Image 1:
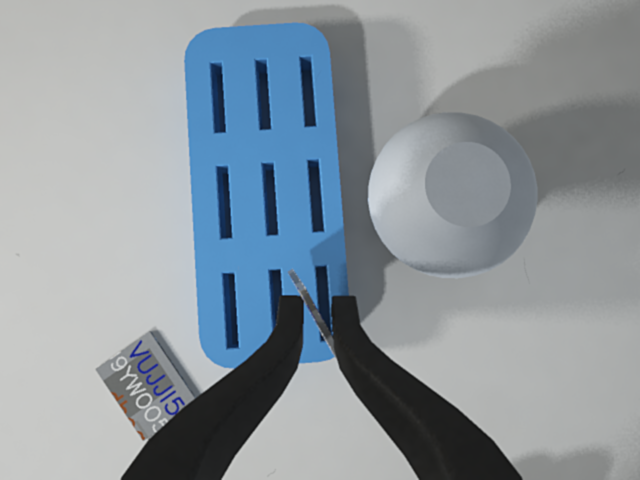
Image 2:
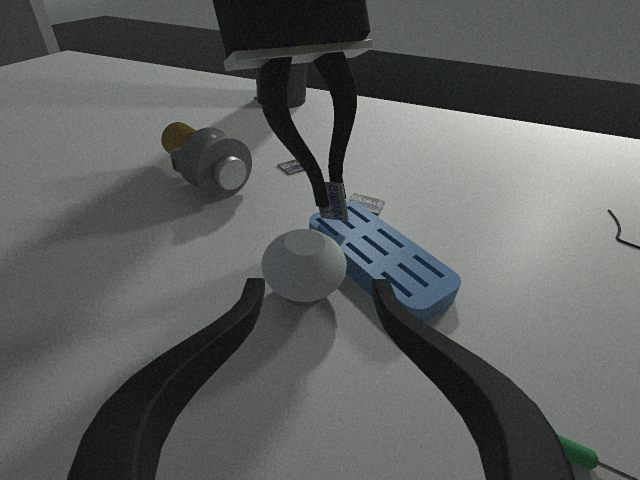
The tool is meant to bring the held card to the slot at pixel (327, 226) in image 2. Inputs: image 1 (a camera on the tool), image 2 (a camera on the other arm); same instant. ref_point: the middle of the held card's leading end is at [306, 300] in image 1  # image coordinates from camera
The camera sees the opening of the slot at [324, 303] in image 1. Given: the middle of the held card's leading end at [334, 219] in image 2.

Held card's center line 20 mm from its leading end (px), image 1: [315, 315]
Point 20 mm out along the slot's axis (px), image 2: [328, 205]
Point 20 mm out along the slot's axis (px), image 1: [325, 304]
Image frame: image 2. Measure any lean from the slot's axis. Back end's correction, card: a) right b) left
a
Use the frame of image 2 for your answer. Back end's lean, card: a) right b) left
b
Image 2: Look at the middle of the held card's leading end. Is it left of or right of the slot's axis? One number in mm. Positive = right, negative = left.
+5
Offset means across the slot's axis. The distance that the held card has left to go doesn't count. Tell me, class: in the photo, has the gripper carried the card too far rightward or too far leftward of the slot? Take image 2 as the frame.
It has carried it too far rightward.
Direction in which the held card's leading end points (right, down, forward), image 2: [0.18, 0.82, 0.54]
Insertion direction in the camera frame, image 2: [-0.05, 0.78, 0.63]
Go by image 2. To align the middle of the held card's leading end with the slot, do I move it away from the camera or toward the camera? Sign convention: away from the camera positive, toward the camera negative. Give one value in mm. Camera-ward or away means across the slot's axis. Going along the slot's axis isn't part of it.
-3
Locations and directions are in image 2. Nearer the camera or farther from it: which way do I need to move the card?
Nearer the camera.
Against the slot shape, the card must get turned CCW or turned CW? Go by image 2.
CW
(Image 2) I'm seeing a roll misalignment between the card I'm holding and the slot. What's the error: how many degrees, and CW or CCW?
25° CCW
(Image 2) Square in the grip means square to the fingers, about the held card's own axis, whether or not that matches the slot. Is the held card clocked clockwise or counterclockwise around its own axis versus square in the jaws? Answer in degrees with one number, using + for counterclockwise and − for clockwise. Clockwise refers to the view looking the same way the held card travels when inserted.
+29
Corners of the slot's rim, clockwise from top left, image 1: [315, 266], [327, 265], [332, 340], [321, 341]
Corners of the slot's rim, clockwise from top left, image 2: [315, 219], [319, 217], [339, 234], [335, 235]
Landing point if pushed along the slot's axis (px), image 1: [306, 300]
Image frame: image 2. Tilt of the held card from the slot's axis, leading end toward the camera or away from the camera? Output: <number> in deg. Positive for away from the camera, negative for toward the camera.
-4
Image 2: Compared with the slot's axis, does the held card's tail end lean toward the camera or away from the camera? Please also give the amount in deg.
Away, 4°
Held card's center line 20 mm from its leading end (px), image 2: [330, 196]
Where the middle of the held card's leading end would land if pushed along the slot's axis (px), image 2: [334, 225]
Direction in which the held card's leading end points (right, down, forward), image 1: [-0.16, -0.11, 0.98]
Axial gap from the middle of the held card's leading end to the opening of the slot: 6 mm
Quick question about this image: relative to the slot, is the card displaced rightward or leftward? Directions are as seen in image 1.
It's displaced leftward.
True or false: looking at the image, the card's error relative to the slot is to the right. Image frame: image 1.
False
